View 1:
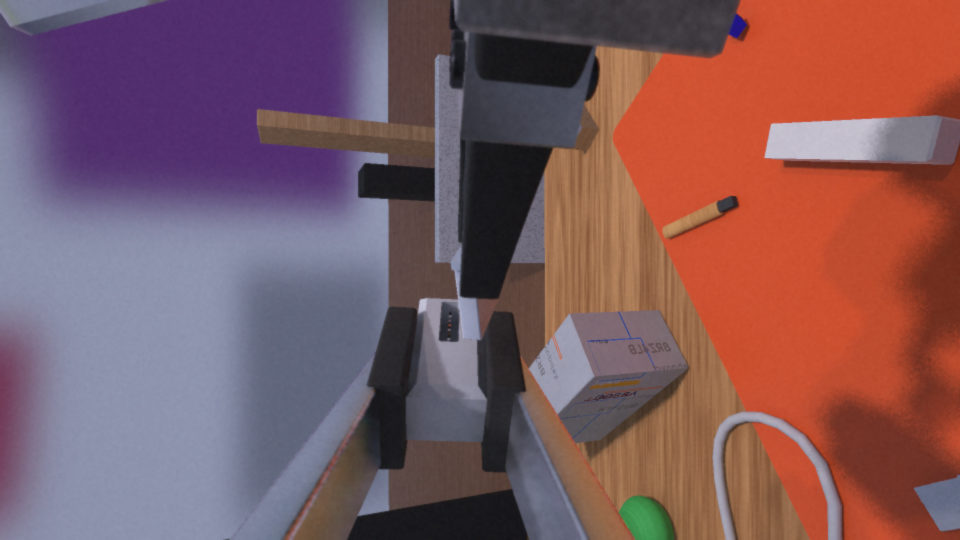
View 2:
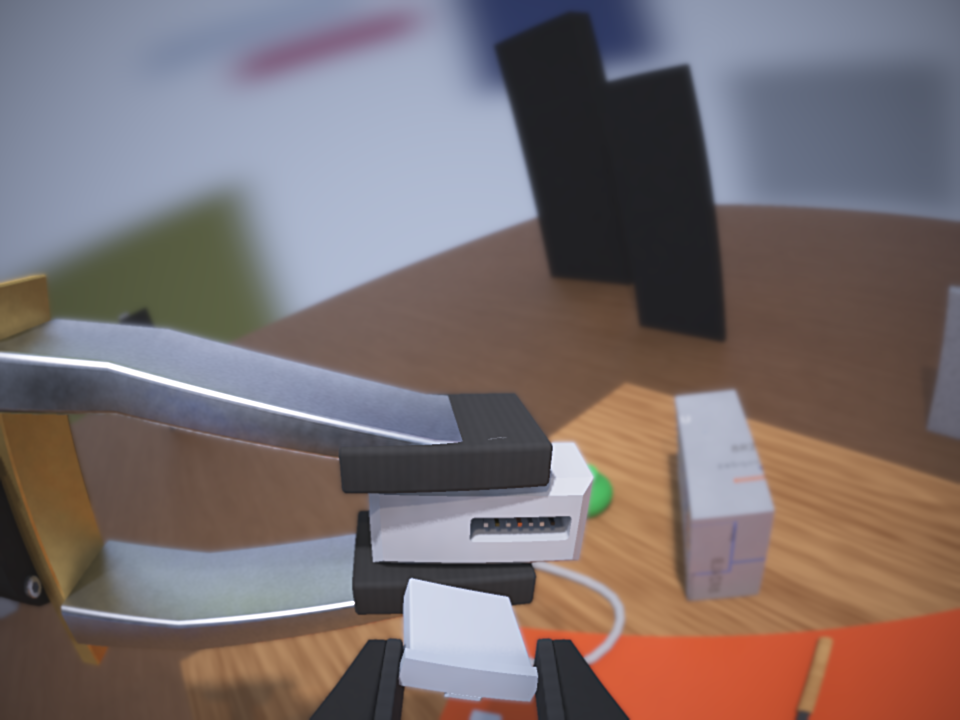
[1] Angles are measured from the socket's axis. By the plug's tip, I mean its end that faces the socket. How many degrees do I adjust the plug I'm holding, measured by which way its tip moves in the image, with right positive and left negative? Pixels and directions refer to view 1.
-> -9°
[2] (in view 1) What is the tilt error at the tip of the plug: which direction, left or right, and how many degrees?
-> Right, 9°
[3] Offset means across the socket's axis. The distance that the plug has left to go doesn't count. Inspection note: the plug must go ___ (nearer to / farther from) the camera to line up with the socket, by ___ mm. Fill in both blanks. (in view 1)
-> Farther from, 11 mm
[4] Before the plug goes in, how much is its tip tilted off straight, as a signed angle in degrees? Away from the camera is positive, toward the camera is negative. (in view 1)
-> -3°
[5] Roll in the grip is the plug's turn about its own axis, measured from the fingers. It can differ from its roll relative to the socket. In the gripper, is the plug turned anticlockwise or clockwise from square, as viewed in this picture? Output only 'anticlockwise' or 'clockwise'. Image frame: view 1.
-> clockwise
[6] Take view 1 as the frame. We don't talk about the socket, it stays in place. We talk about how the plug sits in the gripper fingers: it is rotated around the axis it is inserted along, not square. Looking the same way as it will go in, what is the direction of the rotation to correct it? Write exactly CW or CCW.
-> CCW
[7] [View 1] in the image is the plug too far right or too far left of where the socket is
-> too far right
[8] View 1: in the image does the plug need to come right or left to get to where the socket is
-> left
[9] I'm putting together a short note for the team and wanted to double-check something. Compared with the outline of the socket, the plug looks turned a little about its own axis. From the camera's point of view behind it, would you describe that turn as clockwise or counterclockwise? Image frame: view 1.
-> Clockwise
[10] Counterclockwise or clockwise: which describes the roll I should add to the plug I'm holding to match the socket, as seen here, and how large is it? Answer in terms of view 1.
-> Counterclockwise, 16°.
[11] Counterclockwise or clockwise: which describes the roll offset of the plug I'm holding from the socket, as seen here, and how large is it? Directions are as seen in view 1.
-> Clockwise, 16°.
